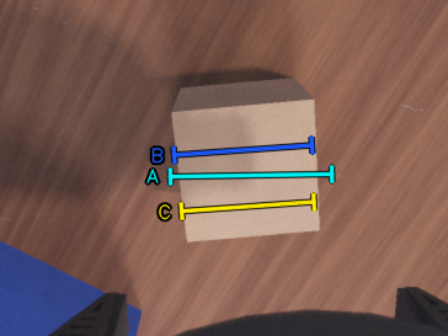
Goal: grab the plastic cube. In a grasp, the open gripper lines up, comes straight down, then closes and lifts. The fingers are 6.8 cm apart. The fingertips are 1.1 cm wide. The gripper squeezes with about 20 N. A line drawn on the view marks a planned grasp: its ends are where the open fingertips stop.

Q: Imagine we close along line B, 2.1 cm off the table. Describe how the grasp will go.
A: It's held firmly, and lifts cleanly.
